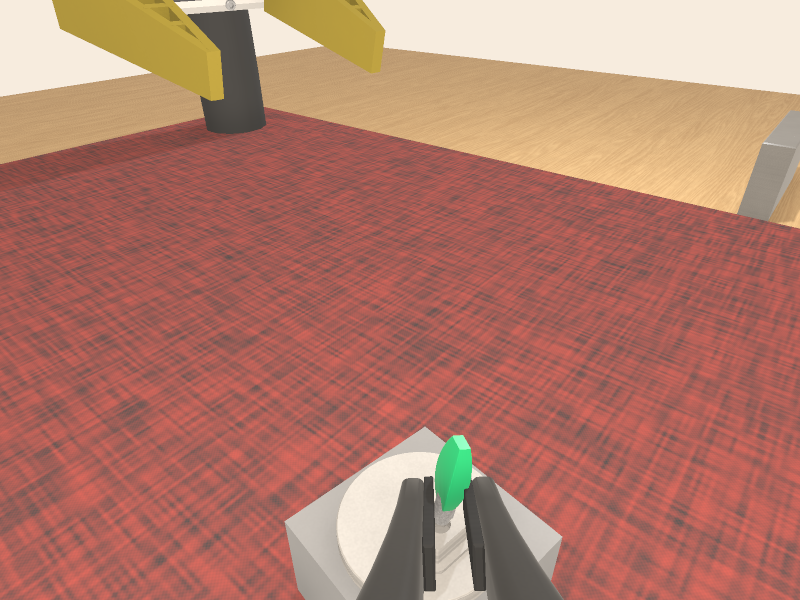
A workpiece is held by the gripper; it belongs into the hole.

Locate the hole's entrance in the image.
(440, 523)
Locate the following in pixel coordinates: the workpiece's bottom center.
(440, 518)
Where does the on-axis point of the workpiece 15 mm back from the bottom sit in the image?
(452, 474)
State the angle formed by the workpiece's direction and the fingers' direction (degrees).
69
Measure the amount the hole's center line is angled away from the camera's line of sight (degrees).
35
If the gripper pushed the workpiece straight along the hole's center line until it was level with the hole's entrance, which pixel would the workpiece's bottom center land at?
(440, 523)
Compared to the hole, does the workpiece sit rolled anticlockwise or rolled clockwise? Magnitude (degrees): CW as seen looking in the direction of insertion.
25° clockwise
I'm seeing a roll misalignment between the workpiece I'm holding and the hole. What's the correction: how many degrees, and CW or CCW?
25° CCW
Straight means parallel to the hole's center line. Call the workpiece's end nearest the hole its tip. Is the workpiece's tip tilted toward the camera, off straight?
Yes.
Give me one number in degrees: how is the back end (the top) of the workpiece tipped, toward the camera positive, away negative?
-9°
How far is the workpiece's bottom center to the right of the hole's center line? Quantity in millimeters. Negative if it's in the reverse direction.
0
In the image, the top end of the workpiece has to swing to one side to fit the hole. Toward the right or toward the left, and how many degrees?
Toward the left, 9°
